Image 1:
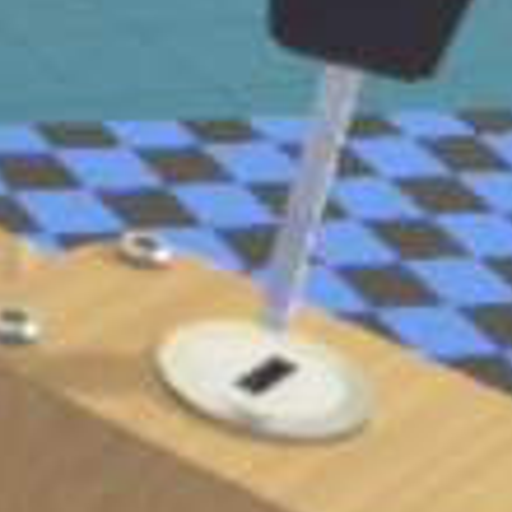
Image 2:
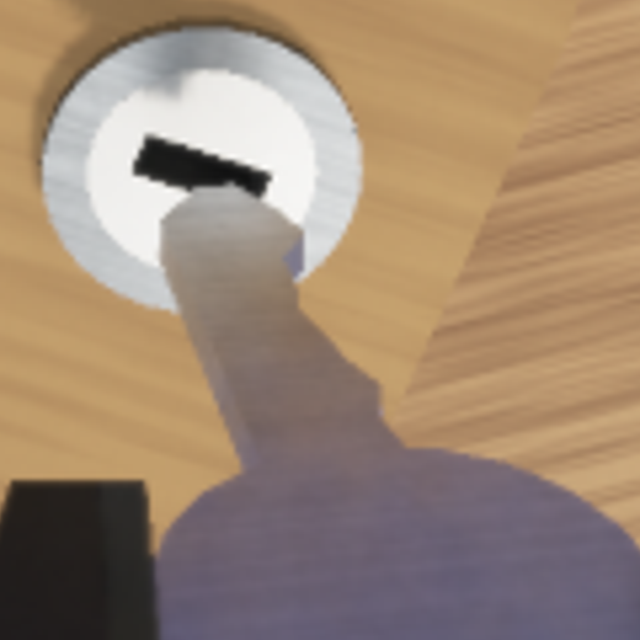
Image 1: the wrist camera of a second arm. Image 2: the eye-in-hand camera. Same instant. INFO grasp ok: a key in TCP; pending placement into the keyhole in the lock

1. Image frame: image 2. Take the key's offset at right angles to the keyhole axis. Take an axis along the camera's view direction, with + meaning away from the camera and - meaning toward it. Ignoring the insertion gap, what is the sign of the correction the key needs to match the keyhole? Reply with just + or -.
+

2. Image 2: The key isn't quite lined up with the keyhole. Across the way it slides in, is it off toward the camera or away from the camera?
toward

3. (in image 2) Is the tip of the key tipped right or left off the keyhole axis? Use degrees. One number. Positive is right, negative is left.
-10

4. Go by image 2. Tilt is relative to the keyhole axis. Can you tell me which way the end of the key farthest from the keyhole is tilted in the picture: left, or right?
Right

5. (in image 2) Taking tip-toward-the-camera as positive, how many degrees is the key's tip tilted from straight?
2 degrees

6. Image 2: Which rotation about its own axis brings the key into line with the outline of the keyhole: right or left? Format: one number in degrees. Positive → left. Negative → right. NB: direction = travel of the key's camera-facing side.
-18

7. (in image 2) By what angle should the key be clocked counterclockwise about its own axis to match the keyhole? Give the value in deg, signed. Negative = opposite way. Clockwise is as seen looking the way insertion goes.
-18

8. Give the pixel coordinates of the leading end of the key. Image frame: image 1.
(271, 327)

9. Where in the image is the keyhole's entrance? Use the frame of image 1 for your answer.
(266, 375)

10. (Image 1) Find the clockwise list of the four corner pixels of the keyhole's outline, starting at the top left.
(229, 384), (274, 354), (302, 367), (257, 398)

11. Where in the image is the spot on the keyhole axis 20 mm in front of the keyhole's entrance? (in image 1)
(319, 179)

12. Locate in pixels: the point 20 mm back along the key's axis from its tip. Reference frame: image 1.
(331, 116)

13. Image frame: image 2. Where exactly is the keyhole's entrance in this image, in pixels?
(201, 173)

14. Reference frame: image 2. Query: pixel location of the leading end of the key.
(213, 206)

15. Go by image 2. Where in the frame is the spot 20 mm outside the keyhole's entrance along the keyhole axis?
(231, 377)

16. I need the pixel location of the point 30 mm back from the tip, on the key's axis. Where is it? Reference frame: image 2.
(373, 555)

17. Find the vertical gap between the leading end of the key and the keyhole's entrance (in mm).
4.7 mm

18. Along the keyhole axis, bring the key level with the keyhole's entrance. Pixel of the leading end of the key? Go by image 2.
(206, 163)

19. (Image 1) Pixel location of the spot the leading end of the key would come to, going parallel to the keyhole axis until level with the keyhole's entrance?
(259, 372)

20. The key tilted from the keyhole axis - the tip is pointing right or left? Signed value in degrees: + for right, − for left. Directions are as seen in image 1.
-1
